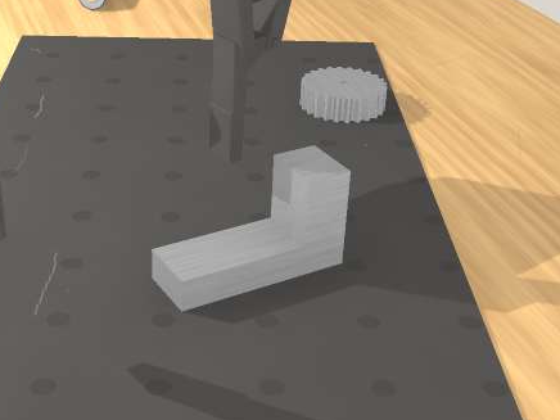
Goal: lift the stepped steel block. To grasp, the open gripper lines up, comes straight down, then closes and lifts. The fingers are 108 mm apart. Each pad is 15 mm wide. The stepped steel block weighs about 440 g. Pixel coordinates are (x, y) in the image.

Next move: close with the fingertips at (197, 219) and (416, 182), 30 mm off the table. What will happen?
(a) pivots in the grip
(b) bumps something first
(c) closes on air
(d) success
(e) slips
d
